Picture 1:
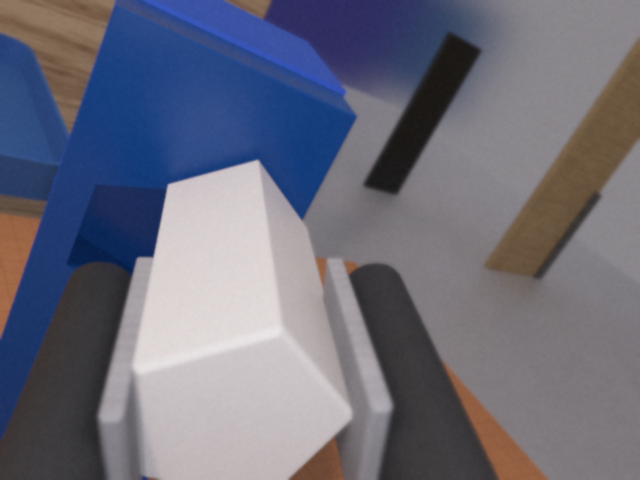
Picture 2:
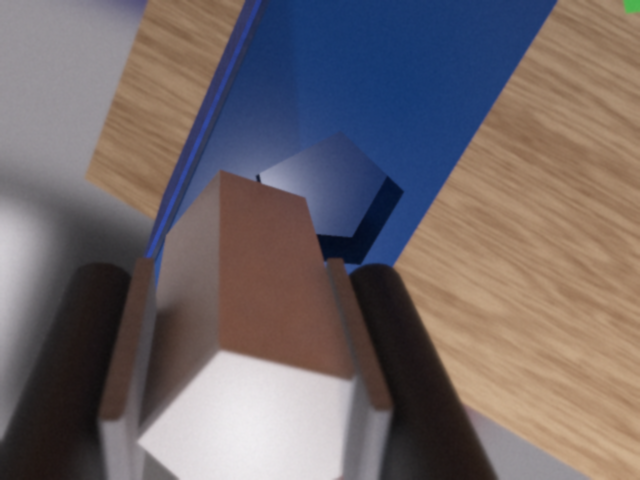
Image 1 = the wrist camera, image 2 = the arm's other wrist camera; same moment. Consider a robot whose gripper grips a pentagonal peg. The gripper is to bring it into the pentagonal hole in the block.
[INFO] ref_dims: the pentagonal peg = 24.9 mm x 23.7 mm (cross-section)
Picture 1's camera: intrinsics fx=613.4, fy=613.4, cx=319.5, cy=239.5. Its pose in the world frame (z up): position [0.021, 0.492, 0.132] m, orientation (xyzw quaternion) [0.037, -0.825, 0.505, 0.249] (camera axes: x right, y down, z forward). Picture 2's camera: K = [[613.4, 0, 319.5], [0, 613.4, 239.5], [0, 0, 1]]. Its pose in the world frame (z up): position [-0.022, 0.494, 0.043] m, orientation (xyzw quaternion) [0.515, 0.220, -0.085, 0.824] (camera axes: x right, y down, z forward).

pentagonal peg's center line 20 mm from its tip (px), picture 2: [246, 297]
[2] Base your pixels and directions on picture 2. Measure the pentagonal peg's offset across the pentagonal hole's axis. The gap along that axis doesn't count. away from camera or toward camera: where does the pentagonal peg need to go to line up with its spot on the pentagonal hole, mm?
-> toward camera, 2.7 mm
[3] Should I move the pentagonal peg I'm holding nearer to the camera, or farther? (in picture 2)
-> I should move it nearer.
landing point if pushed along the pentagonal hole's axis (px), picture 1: [231, 220]
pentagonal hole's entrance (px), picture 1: [145, 246]
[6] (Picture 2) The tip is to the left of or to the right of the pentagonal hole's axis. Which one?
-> left
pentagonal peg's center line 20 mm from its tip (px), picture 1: [234, 286]
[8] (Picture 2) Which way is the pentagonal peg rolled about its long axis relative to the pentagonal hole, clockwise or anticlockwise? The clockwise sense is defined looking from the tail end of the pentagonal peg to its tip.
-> anticlockwise
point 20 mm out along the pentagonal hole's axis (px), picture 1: [136, 312]
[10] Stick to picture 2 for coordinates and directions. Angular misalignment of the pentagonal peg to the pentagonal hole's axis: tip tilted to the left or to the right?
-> left
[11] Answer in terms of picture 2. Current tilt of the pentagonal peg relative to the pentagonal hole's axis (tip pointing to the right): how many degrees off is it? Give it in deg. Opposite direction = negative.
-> -2
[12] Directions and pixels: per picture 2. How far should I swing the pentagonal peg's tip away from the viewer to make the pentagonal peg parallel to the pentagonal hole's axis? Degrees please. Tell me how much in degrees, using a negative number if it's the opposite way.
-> 1
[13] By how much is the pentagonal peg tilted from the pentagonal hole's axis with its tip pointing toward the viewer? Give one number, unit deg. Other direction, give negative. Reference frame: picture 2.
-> 1
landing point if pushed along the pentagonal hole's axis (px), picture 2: [242, 229]
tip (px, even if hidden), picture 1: [232, 225]
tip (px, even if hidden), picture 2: [242, 234]
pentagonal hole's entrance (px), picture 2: [327, 206]
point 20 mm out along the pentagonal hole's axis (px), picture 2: [342, 261]
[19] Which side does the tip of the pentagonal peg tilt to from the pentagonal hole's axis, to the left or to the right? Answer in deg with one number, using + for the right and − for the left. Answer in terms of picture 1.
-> 2
